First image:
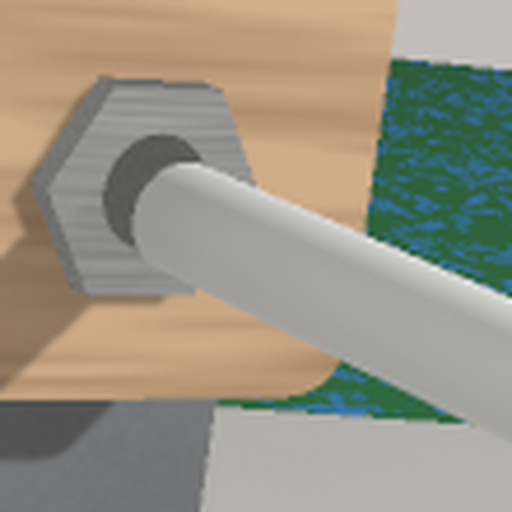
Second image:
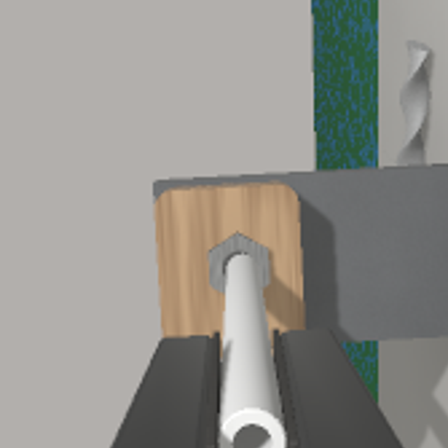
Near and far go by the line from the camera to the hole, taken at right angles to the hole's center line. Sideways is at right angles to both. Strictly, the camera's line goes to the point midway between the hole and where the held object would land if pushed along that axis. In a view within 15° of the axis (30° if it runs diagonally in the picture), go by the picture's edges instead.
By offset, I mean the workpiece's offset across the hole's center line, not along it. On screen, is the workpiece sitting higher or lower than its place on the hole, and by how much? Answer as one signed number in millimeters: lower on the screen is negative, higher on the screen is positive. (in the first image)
-0.7 mm

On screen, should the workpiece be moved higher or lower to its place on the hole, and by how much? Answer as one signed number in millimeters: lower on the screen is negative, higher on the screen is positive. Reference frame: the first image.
+0.7 mm

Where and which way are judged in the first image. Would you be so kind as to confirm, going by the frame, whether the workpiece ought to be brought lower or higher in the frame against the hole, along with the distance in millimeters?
Higher, 0.7 mm
